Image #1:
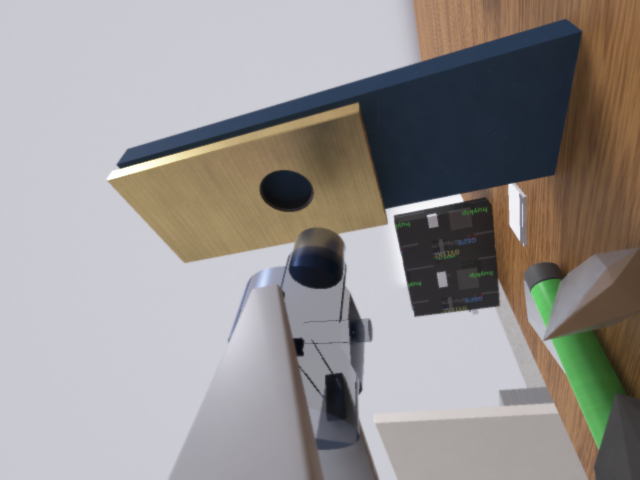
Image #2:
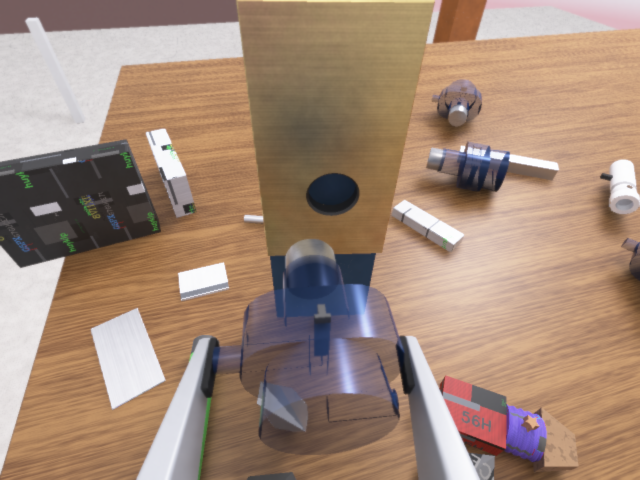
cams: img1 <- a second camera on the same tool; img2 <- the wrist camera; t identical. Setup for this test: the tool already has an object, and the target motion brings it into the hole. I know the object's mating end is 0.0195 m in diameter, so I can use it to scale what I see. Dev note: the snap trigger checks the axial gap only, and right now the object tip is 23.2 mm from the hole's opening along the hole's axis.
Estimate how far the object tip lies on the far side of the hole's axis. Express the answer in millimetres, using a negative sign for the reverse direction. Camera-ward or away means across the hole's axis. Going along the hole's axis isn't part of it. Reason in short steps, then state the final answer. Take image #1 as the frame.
Image #1: tip at (320, 244), hole at (286, 192)
Image #2: tip at (309, 256), hole at (332, 195)
Let g be the gap along the axis, d the offset away from image #1's camera, and s the offset to the right in image #1
s ≈ 15.5 mm
In image #1 it looks 17.7 mm out along the axis: 0.65 g + 0.76 d - 0.06 s = 17.7
In image #2 it looks 22.8 mm out along the axis: 0.62 g - 0.42 d + 0.66 s = 22.8
Solving: g = 23.4 mm, d = 4.5 mm
So: 4.5
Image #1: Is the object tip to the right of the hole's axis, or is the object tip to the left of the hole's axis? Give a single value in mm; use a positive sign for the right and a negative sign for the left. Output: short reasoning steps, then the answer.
Tip at (320, 244), hole at (286, 192)
Gap along the axis ≈ 23.2 mm
Pushed straight in, it lands at (322, 204)
Its miss has a component of 36.8 px to the right
Scale that way ≈ 2.37 px/mm
Offset = 36.8 / 2.37 = 15.5 mm
So: 15.5
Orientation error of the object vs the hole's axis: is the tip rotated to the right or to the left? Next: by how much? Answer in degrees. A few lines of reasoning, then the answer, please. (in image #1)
Tip at (320, 244)
30 mm back along its center line: (308, 311)
If it were straight, that would be at (317, 312)
The difference has a component of 8.5 px to the left
At about 3.04 px/mm, that's 8.5 / 3.04 = 2.8 mm
Its back end leans asin(2.8 / 30) = 5° that way, so its tip points to the right
So: 5° right
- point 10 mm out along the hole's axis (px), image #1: (284, 208)
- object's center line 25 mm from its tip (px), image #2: (315, 305)
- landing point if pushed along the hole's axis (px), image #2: (308, 217)
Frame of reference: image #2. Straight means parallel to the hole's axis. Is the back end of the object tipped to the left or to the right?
right
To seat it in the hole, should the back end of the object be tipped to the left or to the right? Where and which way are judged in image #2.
left
